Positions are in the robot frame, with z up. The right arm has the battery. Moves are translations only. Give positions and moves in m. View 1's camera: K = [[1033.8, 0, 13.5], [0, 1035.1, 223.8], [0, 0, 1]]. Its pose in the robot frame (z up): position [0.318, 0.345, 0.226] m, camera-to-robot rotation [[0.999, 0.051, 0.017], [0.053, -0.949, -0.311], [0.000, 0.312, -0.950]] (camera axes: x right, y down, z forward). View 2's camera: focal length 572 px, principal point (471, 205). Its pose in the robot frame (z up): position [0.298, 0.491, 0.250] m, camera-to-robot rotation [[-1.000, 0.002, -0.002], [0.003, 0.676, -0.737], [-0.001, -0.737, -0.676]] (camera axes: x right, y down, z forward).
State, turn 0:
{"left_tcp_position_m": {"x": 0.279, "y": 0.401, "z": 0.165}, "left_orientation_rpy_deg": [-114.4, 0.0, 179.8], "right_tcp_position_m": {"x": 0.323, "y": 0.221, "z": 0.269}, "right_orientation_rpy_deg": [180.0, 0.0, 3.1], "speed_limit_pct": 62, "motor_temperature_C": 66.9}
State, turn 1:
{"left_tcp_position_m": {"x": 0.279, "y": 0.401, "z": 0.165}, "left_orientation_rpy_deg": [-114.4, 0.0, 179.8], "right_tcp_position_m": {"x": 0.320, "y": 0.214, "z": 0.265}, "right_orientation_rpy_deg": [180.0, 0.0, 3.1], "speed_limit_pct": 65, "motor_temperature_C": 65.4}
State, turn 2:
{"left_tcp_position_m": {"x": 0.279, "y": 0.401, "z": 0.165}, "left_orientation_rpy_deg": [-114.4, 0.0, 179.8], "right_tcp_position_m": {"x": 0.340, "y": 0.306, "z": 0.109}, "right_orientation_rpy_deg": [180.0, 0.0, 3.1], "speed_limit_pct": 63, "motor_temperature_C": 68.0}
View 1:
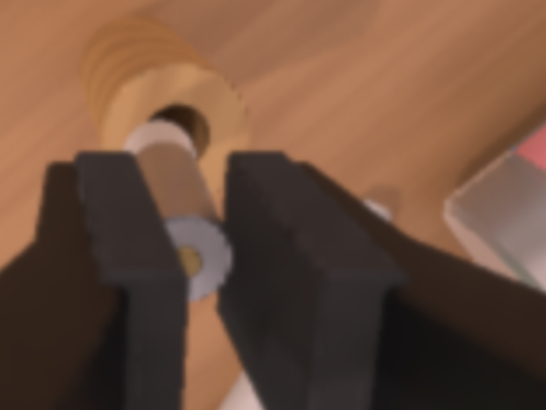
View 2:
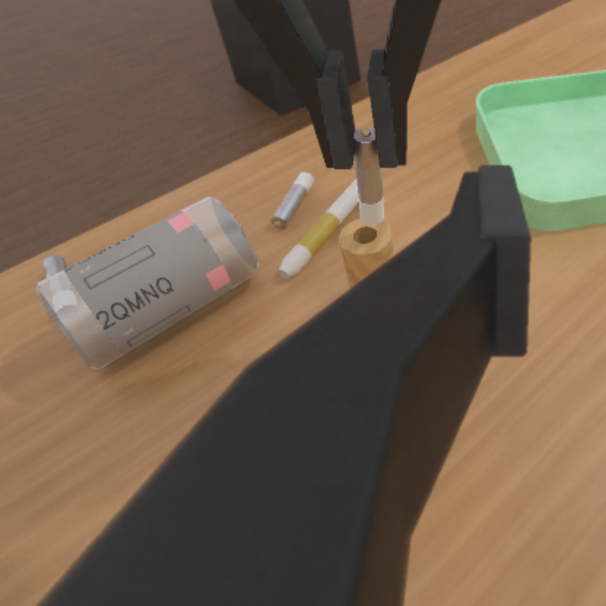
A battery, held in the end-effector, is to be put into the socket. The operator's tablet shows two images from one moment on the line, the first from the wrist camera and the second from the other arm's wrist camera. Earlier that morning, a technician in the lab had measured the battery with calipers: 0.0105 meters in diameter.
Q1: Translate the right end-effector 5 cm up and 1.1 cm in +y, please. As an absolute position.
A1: {"x": 0.340, "y": 0.317, "z": 0.159}
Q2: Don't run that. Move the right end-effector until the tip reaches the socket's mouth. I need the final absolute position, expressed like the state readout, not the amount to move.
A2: {"x": 0.345, "y": 0.306, "z": 0.098}
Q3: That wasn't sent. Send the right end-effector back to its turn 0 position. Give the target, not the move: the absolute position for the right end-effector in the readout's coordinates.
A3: {"x": 0.323, "y": 0.221, "z": 0.269}
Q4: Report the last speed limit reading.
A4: 63%
